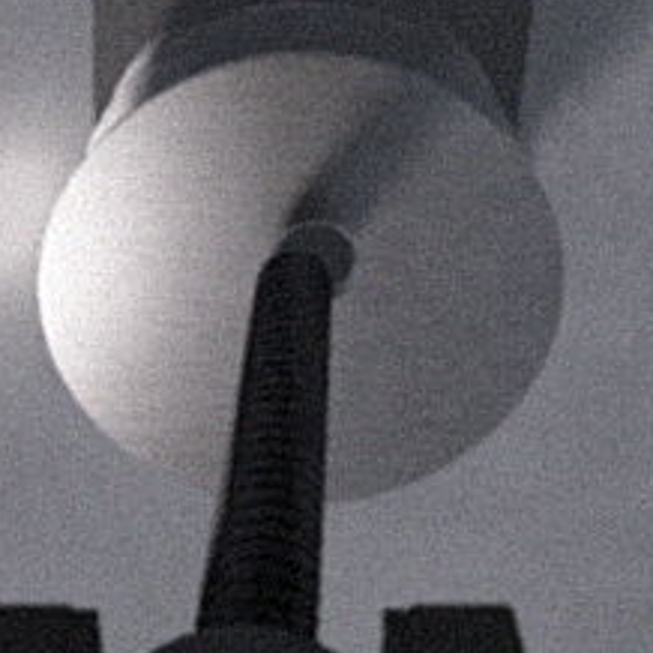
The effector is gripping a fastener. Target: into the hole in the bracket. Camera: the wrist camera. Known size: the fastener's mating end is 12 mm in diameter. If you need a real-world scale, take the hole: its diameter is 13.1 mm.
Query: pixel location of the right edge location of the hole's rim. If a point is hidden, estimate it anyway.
[356, 262]
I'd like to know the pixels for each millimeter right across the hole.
6.2
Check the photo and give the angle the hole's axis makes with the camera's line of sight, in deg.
33.5
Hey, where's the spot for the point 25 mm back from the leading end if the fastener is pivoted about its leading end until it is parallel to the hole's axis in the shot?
[292, 399]
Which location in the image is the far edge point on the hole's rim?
[315, 297]
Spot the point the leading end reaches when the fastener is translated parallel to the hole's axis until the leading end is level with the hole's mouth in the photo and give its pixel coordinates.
[295, 255]
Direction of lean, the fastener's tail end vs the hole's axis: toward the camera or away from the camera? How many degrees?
0.6° toward
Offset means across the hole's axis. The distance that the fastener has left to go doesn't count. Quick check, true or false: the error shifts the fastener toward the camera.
True
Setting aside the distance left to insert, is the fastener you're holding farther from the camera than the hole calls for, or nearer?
Nearer
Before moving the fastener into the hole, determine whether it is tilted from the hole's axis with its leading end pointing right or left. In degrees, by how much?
3.0° right
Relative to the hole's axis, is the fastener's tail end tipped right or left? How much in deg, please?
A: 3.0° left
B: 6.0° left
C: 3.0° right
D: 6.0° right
A
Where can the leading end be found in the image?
[294, 281]
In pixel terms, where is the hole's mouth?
[315, 262]
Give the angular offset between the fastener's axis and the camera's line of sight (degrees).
34.2
